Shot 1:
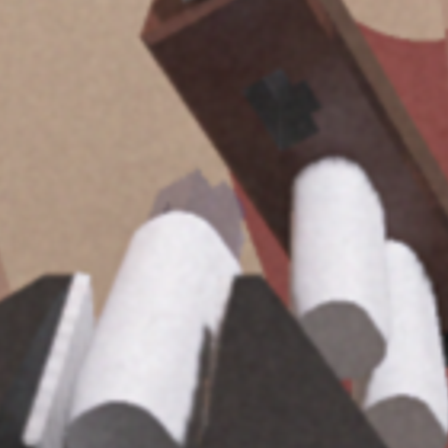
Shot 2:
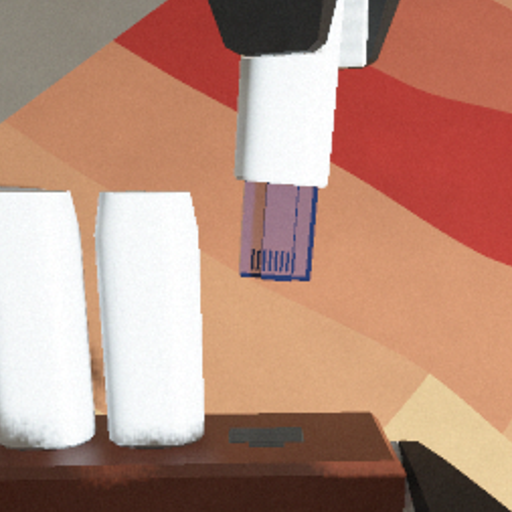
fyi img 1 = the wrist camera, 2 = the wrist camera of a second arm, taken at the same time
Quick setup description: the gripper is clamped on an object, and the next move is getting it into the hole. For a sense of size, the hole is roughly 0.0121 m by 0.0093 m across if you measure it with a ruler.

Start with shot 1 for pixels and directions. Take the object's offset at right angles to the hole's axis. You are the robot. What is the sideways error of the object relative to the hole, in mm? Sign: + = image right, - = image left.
-9.7 mm
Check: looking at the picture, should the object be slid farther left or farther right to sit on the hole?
Farther right
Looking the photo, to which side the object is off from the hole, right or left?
Left
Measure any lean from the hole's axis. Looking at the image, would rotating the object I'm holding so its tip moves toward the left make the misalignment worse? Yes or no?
No
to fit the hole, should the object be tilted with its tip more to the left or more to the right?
left
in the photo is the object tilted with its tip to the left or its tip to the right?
right
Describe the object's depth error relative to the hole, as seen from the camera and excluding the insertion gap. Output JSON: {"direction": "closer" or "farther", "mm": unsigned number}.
{"direction": "farther", "mm": 5.2}
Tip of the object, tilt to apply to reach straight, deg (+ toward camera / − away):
3.0°
